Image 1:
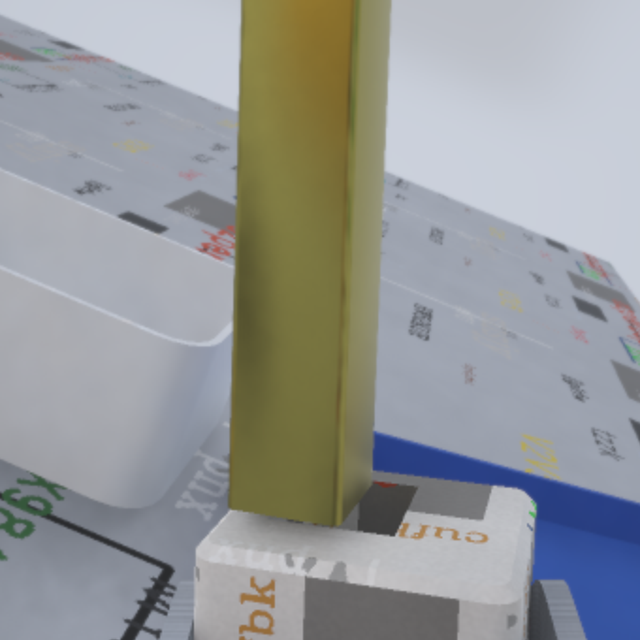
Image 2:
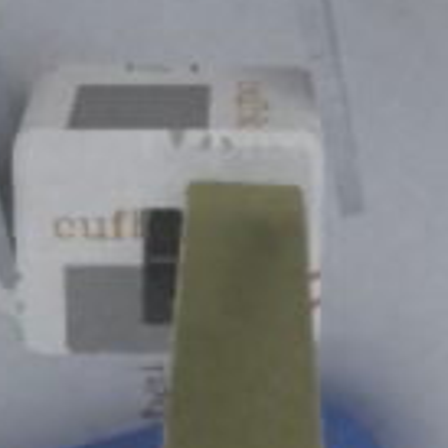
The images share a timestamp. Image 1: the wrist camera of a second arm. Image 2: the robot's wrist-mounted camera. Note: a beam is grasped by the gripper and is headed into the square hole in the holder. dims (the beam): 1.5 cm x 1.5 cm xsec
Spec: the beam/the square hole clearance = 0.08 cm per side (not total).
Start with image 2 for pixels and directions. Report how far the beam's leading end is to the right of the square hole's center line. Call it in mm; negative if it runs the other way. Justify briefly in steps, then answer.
Tip at (241, 236), square hole at (205, 267)
Gap along the axis ≈ 2.7 mm
Pushed straight in, it lands at (241, 227)
Its miss has a component of 34.9 px to the right
Scale that way ≈ 7.75 px/mm
Offset = 34.9 / 7.75 = 4.5 mm
=> 4.5
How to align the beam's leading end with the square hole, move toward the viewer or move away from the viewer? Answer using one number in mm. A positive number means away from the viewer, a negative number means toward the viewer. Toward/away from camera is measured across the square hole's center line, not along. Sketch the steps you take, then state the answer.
Image 2: tip at (241, 236), square hole at (205, 267)
Image 1: tip at (302, 494), square hole at (347, 502)
Let g be the gap along the axis, d the offset away from image 2's camera, and s the offset to the right in image 2
s ≈ 4.5 mm
In image 2 it looks -4.1 mm out along the axis: 0.44 g + 0.9 d - 0.02 s = -4.1
In image 1 it looks 0.7 mm out along the axis: 0.92 g + 0.38 d + 0.1 s = 0.7
Solving: g = 2.6 mm, d = -5.7 mm
=> 5.7
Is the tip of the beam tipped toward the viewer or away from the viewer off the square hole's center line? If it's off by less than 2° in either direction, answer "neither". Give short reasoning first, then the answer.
If it were straight, the beam would be seen about 25° from end-on
It's seen about 25° from end-on
Its tail end leans 25 - 25 = 0°
=> neither
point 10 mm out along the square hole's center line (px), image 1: (349, 429)
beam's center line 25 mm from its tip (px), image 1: (308, 305)
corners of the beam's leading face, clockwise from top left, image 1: (224, 508), (270, 466), (373, 482), (339, 527)
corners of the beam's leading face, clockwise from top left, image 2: (186, 178), (305, 186), (296, 292), (179, 286)
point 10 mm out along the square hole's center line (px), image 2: (203, 303)
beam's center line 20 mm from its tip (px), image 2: (241, 310)
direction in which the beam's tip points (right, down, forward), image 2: [-0.01, -0.28, 0.96]
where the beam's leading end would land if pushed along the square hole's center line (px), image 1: (301, 514)
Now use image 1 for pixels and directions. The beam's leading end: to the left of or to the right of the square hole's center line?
left
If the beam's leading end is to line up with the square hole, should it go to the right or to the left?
right
